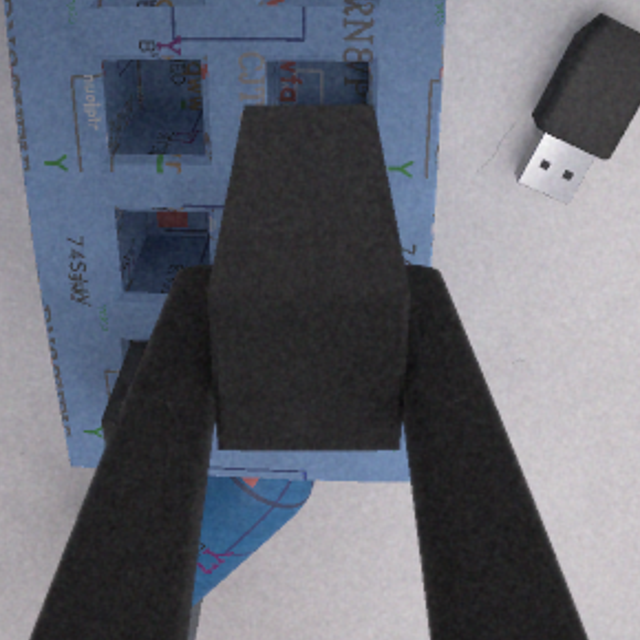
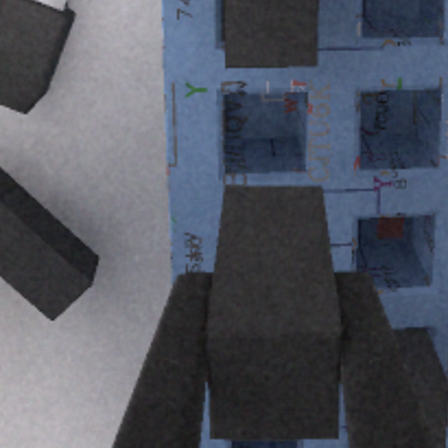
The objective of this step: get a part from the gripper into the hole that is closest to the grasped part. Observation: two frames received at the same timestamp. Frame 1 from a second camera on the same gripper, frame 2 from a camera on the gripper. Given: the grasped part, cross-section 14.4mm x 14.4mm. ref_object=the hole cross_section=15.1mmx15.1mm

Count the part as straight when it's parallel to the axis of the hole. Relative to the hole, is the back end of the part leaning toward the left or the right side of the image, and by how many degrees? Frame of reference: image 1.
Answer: Toward the right side, 3 degrees

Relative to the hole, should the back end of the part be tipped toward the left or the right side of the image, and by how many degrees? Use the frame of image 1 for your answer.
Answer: Toward the left side, 3 degrees

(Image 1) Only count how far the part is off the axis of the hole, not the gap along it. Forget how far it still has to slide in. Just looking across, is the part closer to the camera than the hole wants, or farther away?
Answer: closer
